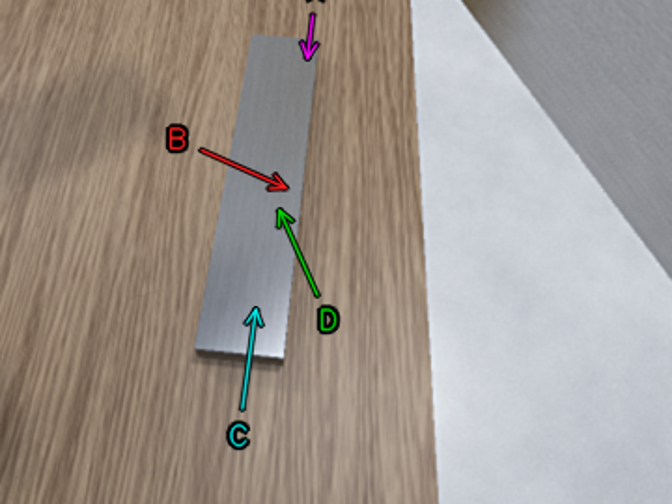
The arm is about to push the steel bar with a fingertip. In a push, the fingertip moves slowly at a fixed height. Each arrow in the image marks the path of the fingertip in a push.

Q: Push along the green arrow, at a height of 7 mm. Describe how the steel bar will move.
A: It slides, and turns clockwise by about 10° (seen from above).
